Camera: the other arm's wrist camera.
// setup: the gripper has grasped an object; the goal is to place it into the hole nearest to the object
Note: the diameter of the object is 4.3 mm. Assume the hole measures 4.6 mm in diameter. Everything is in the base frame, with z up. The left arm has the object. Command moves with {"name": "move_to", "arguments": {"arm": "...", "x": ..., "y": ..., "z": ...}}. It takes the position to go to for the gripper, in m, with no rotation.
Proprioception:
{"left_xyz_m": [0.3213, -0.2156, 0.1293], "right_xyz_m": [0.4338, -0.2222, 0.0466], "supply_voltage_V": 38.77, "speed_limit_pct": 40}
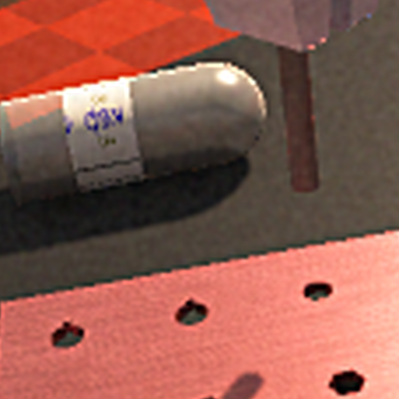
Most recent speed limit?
40%
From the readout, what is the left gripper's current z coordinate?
0.1293 m
